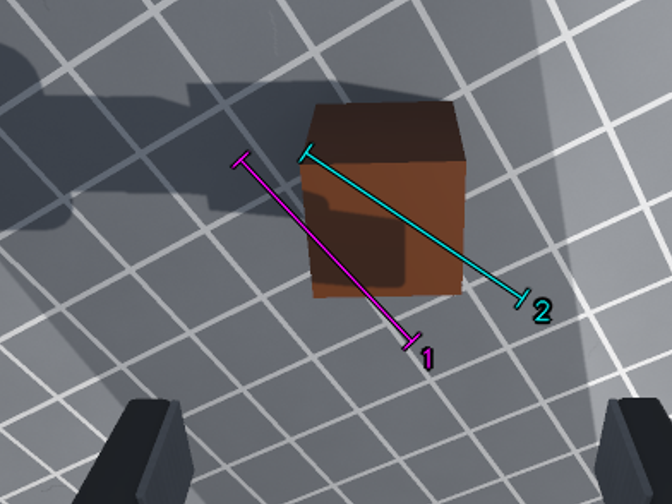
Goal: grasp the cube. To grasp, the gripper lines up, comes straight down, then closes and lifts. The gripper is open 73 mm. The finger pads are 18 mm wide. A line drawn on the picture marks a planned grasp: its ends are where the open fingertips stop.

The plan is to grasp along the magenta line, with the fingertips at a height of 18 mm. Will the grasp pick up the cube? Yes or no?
No
